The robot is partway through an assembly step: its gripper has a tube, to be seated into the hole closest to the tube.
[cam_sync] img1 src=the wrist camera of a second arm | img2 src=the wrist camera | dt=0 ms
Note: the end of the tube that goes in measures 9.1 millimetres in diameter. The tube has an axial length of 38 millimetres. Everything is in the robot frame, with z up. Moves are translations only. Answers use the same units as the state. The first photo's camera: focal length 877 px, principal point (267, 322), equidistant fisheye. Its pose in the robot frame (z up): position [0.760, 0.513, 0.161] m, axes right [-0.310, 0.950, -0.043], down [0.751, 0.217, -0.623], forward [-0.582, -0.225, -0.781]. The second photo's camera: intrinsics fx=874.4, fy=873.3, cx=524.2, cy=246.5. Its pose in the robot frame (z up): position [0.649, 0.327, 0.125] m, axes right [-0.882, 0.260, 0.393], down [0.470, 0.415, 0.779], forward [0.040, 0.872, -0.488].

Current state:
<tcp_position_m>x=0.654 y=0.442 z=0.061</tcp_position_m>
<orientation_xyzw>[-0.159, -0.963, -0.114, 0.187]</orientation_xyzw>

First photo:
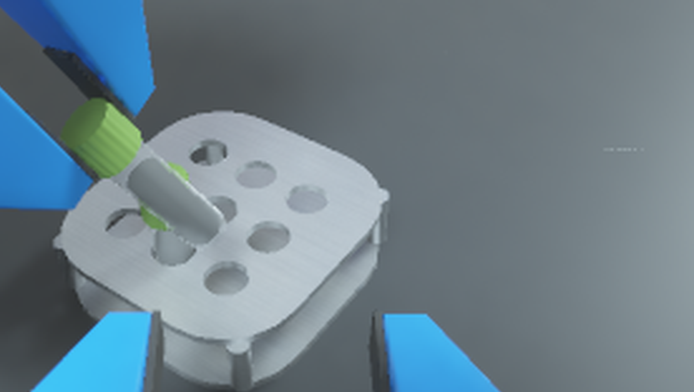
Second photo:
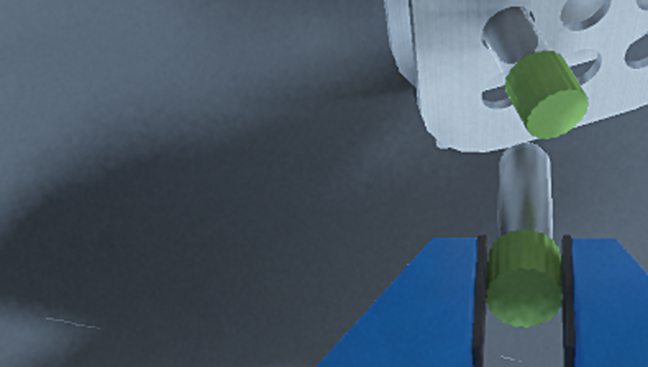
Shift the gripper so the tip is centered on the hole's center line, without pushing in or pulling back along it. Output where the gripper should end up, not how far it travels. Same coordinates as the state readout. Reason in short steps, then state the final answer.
Now at x=0.654 y=0.442 z=0.061
Move by x=-0.003 y=0.001 z=0.000
x: 0.654 - 0.003 = 0.651
y: 0.442 + 0.001 = 0.443
z: 0.061 + 0.000 = 0.061
Final answer: x=0.651 y=0.443 z=0.061
